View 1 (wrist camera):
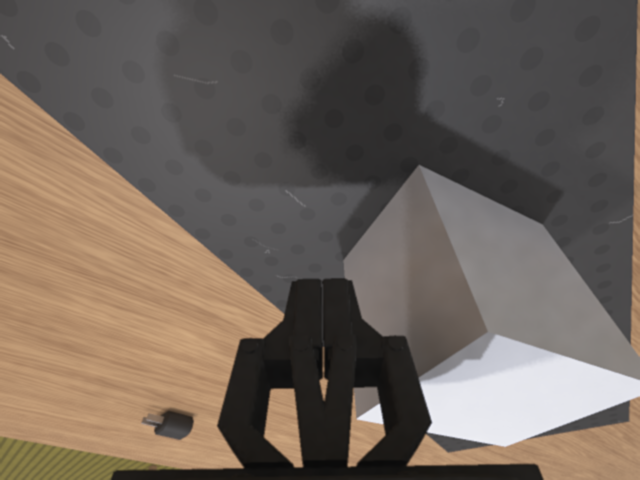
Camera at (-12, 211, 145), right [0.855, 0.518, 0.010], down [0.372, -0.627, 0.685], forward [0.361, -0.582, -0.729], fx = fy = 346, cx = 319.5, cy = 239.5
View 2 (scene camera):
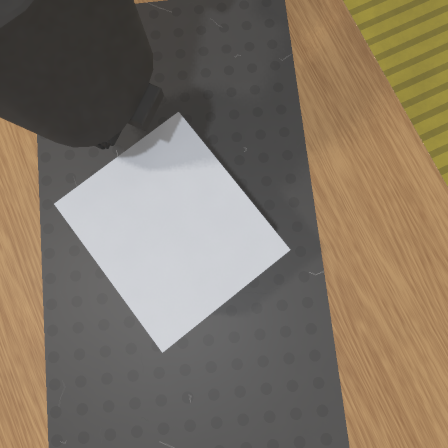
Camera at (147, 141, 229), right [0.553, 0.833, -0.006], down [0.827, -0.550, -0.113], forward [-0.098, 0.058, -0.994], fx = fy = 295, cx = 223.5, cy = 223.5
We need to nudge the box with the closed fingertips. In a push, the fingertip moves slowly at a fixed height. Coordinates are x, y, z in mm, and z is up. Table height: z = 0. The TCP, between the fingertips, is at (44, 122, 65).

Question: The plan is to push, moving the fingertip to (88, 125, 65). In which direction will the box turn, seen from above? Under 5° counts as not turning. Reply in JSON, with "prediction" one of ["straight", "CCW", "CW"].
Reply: {"prediction": "straight"}
